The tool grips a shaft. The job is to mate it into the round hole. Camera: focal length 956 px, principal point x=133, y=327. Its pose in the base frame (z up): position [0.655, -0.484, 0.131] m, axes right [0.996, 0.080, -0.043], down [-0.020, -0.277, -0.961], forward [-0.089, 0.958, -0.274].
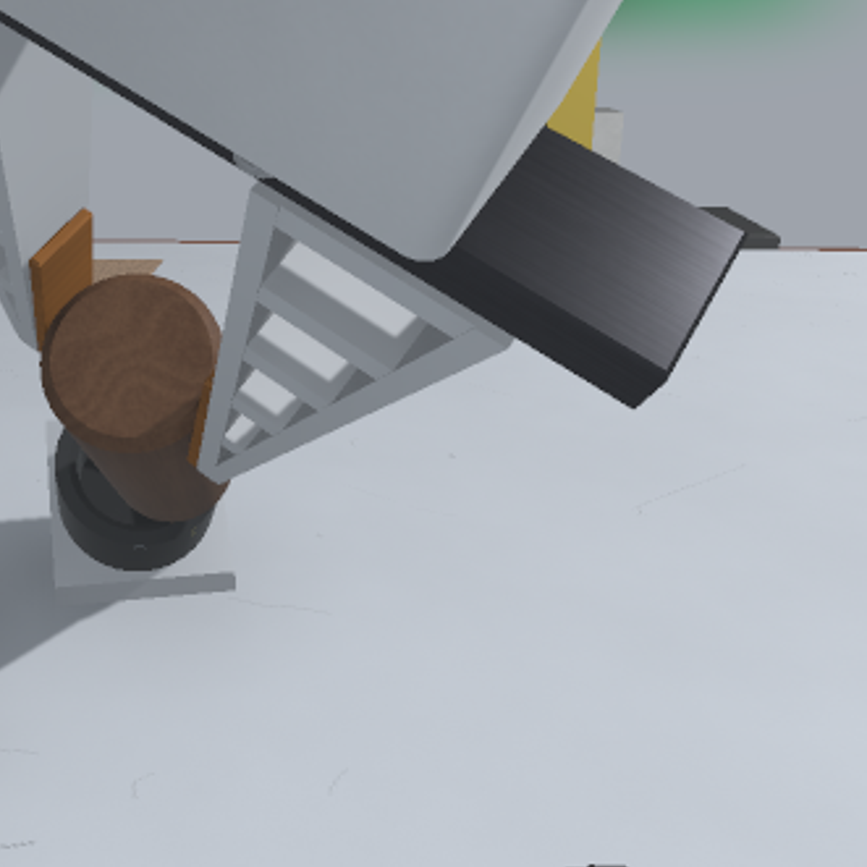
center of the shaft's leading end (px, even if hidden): x=172, y=460
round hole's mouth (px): x=139, y=462
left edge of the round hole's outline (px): x=78, y=452
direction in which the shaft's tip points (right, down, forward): [0.12, 0.32, 0.94]
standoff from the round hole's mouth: 6.0 mm
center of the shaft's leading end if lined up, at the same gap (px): x=140, y=452
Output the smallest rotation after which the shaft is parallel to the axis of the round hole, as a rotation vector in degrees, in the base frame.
[-11, 5, 7]
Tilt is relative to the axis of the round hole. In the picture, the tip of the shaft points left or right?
right
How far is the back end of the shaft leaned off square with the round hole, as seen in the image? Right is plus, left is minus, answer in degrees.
-7°
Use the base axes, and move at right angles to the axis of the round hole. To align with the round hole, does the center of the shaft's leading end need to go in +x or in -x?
-x
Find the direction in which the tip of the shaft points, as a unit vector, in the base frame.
[0.03, 0.82, -0.57]
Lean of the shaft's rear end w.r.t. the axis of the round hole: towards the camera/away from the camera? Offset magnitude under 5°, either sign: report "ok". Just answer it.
towards
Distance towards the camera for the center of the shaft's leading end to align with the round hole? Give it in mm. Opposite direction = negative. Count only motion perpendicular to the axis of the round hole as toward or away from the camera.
-0.8
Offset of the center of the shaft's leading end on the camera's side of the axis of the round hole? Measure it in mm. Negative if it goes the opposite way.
0.8
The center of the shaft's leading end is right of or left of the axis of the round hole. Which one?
right
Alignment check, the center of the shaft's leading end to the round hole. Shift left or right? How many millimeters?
left, 7.6 mm
